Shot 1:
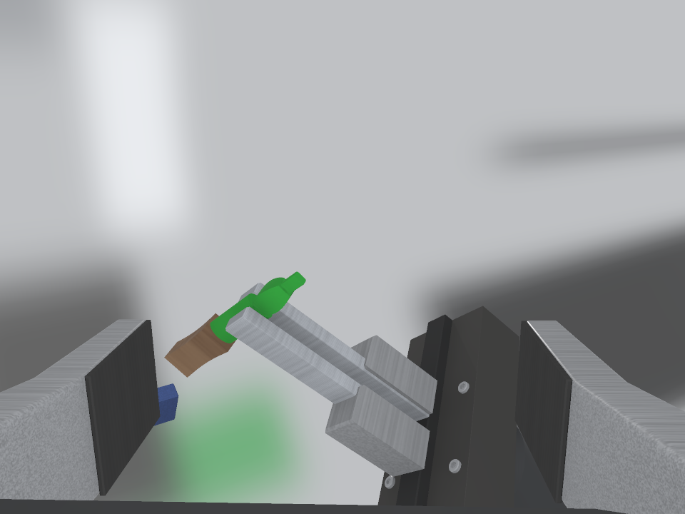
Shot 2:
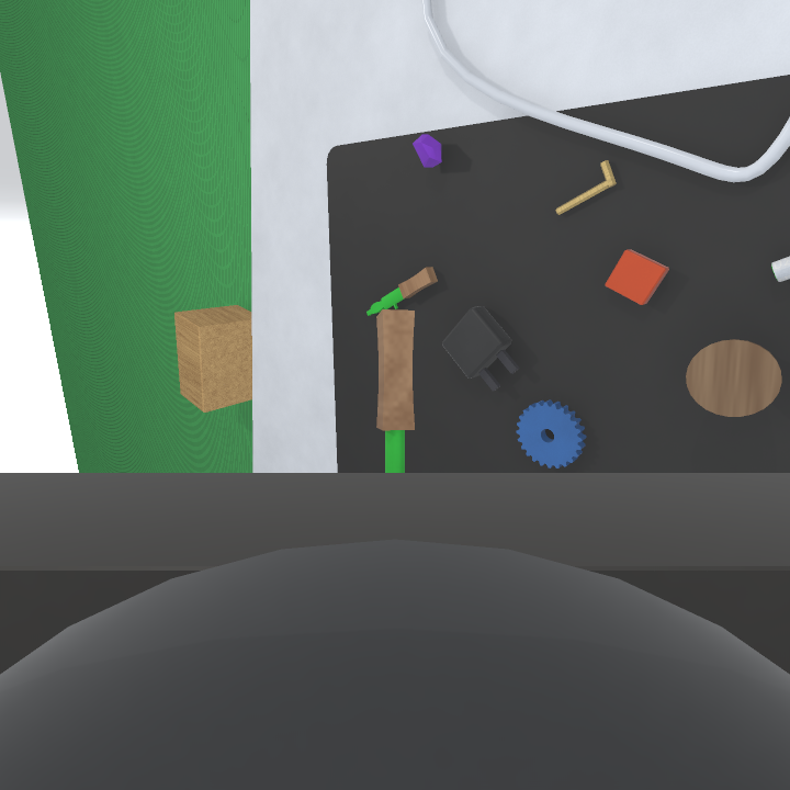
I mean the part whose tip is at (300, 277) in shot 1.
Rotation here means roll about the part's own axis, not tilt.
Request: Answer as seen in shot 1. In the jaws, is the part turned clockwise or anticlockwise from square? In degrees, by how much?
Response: 10° clockwise

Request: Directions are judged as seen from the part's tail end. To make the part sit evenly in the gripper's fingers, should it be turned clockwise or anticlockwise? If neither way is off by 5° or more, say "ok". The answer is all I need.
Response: clockwise

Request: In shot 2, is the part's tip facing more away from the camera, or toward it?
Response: away
